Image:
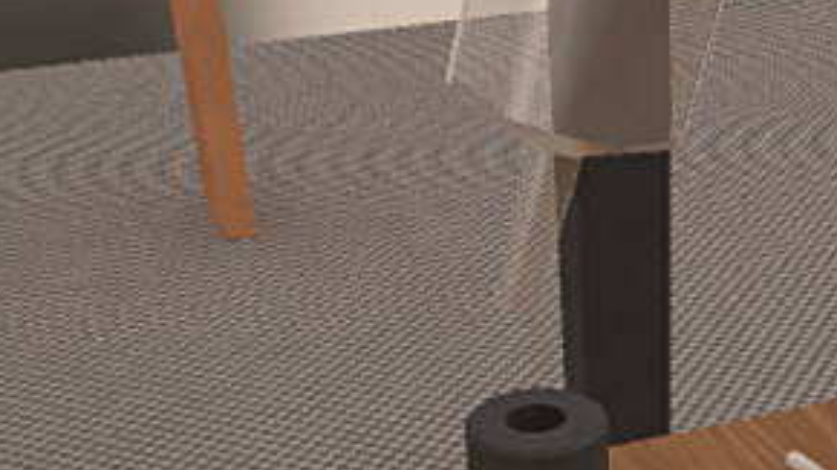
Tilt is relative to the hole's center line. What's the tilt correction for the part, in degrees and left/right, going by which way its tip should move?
17° right
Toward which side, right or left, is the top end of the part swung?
right
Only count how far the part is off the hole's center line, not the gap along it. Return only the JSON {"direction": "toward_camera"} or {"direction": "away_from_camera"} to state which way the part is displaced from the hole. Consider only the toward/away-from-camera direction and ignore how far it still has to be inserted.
{"direction": "away_from_camera"}
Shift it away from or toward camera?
Toward
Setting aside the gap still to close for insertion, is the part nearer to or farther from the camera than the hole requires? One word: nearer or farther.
farther
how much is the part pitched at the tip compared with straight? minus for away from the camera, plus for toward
+3°
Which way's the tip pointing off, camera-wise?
Toward the camera.
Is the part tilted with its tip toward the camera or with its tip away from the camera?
It's tilted 3° with its tip toward the camera.
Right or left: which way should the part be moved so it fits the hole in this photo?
right
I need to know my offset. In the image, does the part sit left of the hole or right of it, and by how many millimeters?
Left of it, 1.1 mm
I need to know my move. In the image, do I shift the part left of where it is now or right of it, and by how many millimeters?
Right of it, 1.1 mm
